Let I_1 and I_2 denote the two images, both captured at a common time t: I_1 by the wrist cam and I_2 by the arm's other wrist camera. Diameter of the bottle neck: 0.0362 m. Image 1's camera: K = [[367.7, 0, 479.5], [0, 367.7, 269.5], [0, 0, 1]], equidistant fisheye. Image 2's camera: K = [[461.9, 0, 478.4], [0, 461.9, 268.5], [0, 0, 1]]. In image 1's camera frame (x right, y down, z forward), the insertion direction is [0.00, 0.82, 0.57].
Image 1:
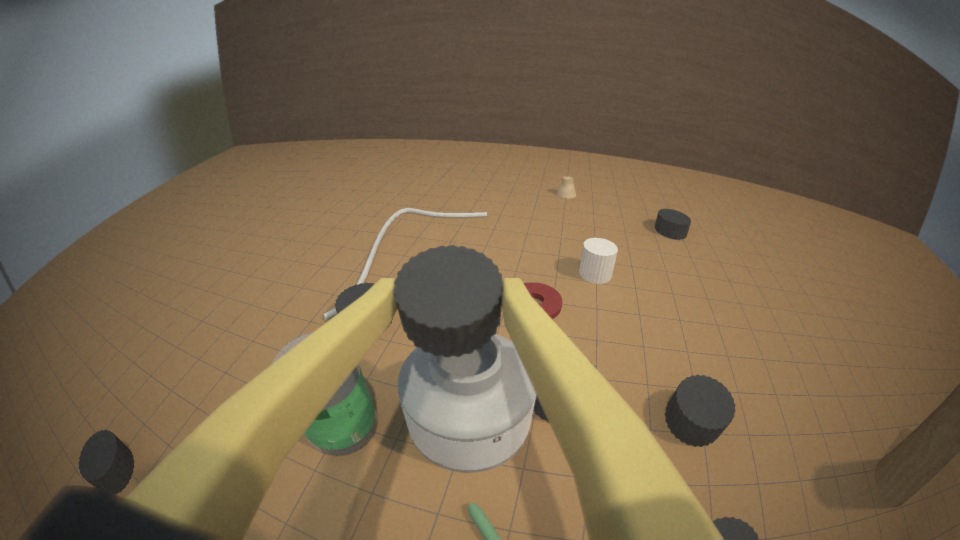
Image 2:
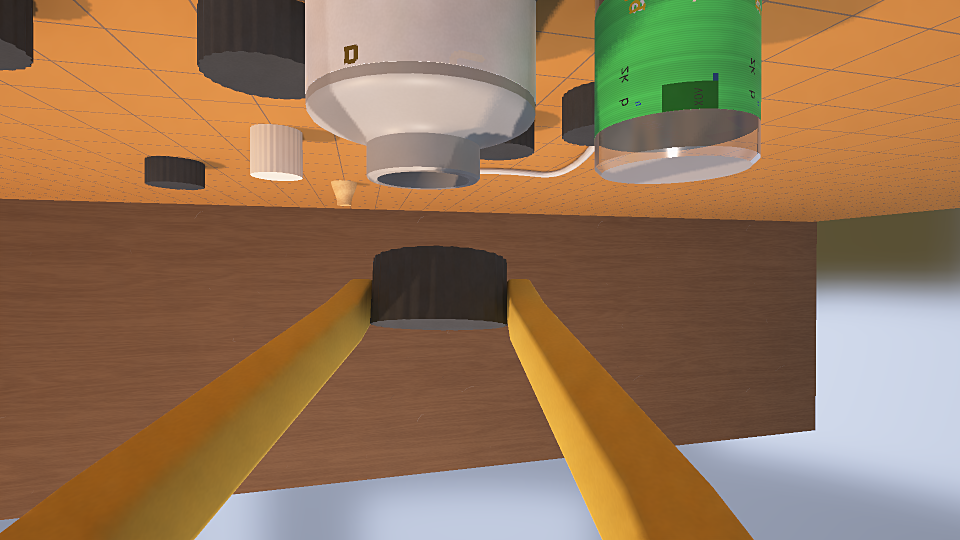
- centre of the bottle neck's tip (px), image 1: [466, 352]
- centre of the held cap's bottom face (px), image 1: [450, 314]
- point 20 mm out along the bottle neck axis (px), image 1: [464, 321]
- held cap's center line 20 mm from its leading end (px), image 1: [447, 282]
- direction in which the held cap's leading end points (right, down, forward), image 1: [-0.01, 0.69, 0.73]
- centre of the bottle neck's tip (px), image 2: [424, 180]
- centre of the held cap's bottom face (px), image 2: [441, 262]
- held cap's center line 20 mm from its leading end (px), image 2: [439, 325]
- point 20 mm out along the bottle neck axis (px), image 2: [424, 242]
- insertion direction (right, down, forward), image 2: [0.00, -1.00, -0.01]
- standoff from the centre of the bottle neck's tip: 26.3 mm
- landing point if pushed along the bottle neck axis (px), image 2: [440, 179]
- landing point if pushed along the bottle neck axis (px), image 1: [453, 356]

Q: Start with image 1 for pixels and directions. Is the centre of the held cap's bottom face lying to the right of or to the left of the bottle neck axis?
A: left

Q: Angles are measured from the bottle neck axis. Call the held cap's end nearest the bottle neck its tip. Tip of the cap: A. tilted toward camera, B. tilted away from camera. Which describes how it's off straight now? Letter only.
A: B

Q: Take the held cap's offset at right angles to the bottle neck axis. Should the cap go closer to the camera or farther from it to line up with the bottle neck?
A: Farther

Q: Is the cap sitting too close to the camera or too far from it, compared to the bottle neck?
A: Too close
